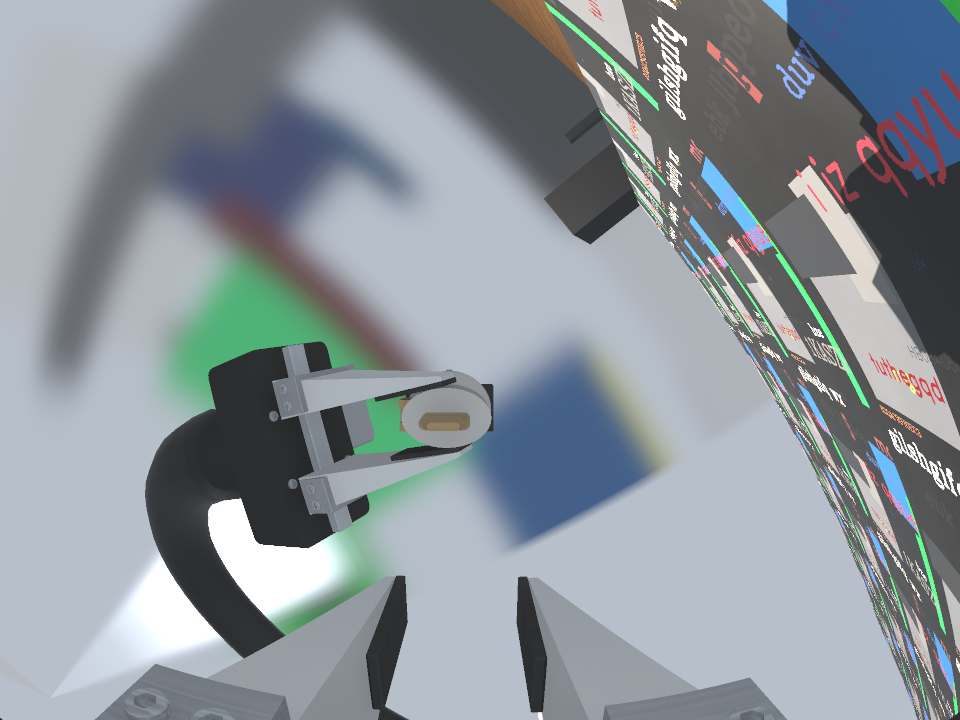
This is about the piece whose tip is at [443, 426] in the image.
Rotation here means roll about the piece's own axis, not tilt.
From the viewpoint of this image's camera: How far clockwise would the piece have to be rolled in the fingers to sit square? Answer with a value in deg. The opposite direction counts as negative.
-14
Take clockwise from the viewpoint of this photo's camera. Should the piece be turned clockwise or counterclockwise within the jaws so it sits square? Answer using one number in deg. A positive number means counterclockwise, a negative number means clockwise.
14
